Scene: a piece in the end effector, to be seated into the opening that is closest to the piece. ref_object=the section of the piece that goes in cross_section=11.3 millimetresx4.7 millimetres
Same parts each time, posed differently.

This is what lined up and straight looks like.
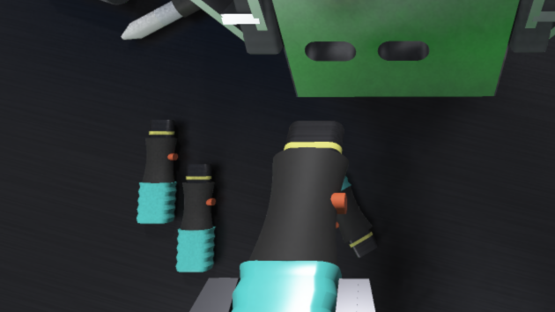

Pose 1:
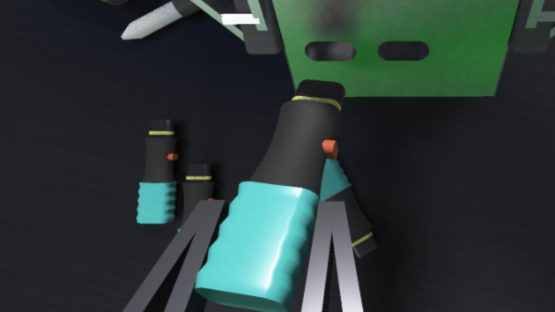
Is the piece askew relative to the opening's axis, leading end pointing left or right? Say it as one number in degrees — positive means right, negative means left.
+8
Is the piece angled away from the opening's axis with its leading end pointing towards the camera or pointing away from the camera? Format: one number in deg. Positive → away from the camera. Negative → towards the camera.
-2
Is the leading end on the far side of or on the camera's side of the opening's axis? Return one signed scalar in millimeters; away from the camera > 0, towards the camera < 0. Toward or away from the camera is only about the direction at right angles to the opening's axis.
+2.2
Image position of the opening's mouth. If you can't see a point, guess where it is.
(330, 51)
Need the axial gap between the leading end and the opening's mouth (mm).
10.8 mm
